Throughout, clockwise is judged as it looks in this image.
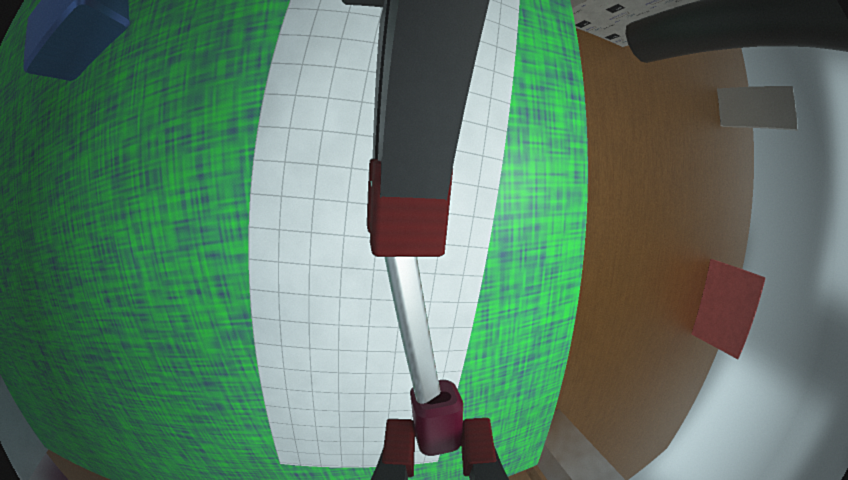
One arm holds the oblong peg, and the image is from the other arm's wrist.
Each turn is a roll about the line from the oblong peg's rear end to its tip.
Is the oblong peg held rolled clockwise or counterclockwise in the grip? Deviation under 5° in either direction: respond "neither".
Counterclockwise
